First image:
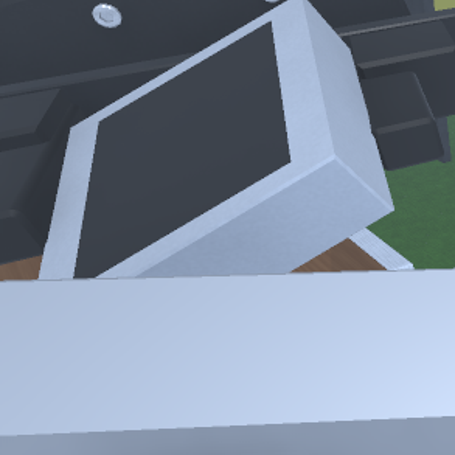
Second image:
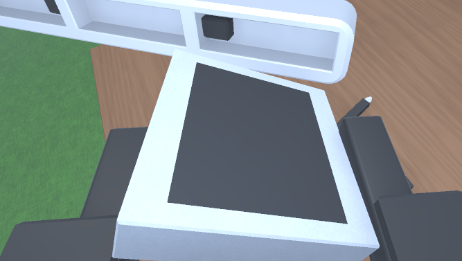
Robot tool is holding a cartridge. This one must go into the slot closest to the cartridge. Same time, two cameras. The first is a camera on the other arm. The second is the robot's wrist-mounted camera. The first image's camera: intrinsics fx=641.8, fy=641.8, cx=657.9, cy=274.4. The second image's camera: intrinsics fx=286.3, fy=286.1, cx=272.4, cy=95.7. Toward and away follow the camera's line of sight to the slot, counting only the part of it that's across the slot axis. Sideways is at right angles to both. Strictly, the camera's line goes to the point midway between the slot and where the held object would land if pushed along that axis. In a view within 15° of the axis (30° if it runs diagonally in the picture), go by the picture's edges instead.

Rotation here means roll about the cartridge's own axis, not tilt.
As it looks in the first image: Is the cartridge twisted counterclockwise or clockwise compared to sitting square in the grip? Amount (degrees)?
21 deg counterclockwise
